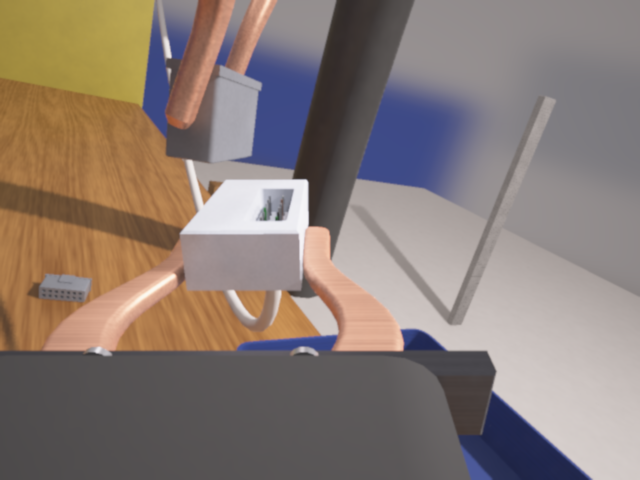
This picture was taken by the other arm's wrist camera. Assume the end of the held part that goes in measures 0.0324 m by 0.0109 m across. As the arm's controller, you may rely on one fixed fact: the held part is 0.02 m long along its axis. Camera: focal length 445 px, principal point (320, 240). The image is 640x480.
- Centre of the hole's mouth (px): (271, 202)
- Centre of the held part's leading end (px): (213, 156)
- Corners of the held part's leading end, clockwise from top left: (163, 156), (215, 150), (252, 156), (211, 164)
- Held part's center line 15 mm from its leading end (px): (219, 94)
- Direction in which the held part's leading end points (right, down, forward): [-0.15, 0.96, 0.25]
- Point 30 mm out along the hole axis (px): (266, 93)
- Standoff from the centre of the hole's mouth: 16 mm
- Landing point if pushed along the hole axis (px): (219, 216)

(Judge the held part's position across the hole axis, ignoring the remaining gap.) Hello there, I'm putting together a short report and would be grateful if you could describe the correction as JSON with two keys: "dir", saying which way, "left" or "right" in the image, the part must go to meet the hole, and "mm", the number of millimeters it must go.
{"dir": "right", "mm": 14}

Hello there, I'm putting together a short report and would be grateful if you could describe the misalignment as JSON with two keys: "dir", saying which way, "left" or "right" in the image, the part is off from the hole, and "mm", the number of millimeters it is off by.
{"dir": "left", "mm": 14}

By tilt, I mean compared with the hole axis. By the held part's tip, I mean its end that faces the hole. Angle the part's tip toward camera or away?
away

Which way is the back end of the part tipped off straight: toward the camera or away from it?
The back end is tipped away from the camera.

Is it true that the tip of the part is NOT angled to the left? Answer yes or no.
no

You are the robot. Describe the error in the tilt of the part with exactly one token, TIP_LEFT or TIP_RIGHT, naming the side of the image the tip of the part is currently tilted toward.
TIP_LEFT

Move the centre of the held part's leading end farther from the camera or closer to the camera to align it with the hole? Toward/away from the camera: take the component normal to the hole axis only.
Farther

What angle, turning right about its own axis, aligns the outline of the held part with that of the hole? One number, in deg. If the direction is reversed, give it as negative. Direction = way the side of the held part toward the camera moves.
7

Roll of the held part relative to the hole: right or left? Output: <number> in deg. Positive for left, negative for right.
7

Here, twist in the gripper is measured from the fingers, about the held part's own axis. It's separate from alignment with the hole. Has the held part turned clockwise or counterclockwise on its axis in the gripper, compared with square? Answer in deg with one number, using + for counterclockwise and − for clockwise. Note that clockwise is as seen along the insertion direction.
-7
